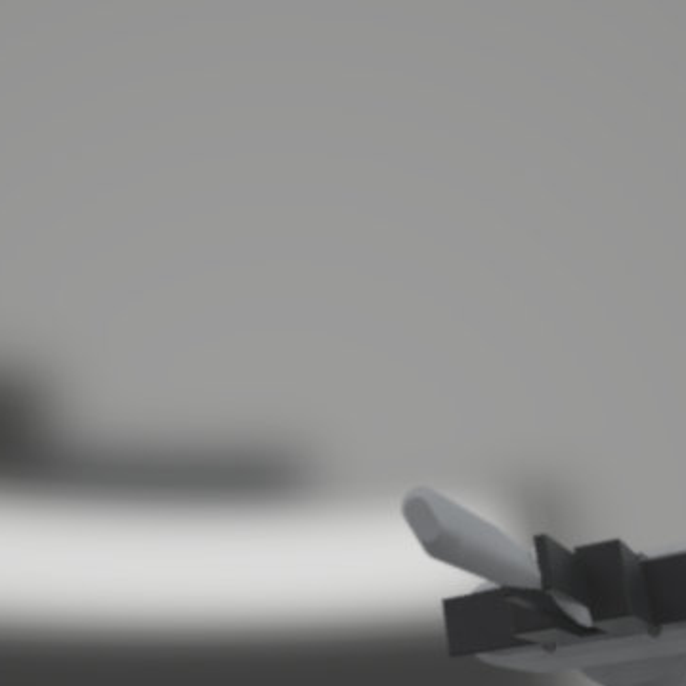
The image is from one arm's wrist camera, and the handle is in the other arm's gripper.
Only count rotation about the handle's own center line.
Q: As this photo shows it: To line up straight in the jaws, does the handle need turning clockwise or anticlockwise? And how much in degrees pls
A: 23.2° clockwise

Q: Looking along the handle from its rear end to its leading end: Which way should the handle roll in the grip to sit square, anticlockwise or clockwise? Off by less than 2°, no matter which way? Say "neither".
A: Anticlockwise

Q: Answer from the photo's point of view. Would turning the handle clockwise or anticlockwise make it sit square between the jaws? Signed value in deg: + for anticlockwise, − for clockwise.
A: -23.2

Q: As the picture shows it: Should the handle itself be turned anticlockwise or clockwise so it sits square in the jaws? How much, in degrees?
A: 23.2° clockwise
